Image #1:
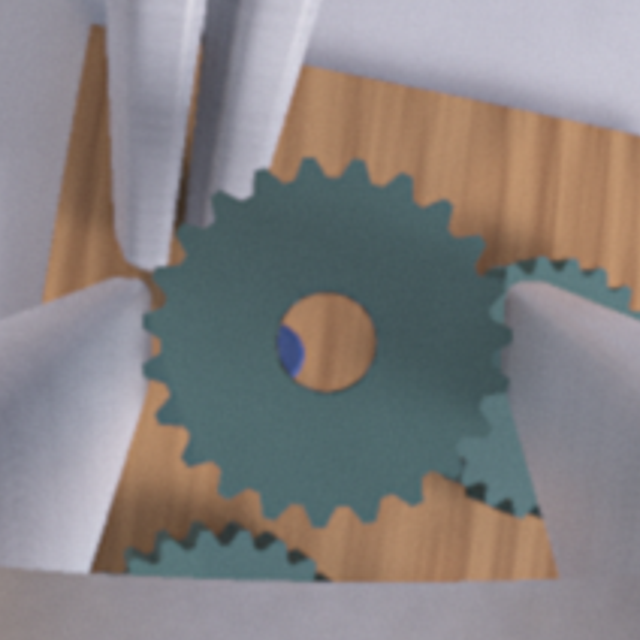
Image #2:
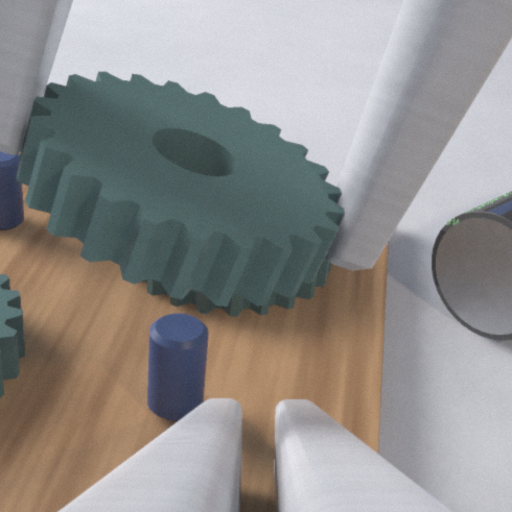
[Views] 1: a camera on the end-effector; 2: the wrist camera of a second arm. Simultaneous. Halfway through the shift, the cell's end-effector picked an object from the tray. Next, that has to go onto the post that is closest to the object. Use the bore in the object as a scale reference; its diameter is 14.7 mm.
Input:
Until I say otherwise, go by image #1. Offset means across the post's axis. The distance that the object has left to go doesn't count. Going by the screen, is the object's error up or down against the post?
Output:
The error is up on the screen.
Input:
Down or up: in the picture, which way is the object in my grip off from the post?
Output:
up
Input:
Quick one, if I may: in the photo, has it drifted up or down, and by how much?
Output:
Up, 2.5 mm
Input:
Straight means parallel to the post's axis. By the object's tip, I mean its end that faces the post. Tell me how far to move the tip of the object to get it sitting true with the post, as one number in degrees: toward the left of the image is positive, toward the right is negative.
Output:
15.6°
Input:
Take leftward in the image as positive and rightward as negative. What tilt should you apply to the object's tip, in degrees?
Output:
15.6°
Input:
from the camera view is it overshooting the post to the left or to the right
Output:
to the right
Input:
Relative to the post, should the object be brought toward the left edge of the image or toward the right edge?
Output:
It should be brought toward the left edge.
